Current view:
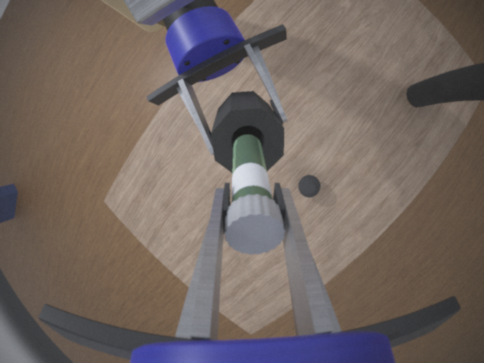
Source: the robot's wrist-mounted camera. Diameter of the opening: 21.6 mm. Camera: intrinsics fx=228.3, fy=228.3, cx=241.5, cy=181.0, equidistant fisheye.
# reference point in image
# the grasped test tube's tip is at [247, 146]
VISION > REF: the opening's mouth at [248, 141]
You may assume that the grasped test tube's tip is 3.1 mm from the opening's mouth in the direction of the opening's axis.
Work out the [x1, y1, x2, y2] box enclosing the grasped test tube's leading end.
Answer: [234, 135, 259, 157]
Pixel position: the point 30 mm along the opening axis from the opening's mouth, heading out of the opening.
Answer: [251, 162]
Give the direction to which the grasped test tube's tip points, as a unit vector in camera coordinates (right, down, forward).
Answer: [-0.02, -0.55, 0.83]
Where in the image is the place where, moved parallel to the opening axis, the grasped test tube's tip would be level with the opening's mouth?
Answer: [247, 144]
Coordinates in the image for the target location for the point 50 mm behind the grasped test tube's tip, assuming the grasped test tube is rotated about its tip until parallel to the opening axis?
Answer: [252, 191]
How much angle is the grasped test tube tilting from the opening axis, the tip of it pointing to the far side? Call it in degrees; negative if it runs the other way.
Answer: -2
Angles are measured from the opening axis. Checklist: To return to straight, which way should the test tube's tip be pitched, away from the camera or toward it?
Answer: The tip should be pitched 2° away from the camera.
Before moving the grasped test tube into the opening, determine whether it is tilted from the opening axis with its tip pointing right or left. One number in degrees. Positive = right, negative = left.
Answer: 1
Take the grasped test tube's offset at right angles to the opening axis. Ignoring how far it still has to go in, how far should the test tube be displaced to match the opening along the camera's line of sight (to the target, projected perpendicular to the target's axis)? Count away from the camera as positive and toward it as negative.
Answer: -2 mm
